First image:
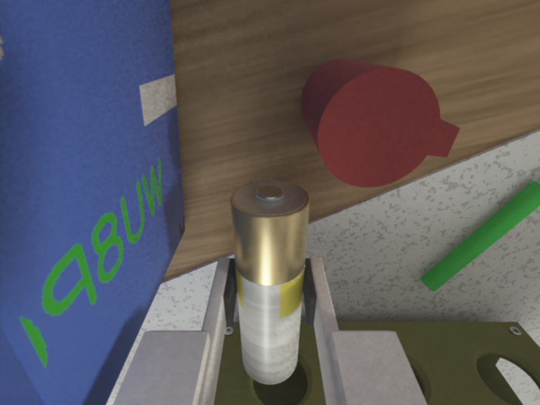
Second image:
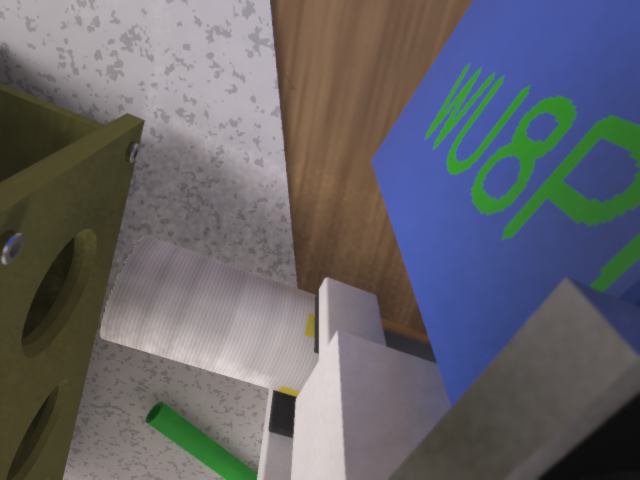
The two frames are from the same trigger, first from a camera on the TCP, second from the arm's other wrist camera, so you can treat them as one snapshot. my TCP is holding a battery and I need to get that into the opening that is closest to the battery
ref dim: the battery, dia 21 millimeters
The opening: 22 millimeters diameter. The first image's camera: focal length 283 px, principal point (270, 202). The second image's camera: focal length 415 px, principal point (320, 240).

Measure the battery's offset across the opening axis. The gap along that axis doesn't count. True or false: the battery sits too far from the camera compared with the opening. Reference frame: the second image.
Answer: False

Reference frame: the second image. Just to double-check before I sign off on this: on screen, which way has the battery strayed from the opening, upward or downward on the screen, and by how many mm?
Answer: Upward, 4.5 mm
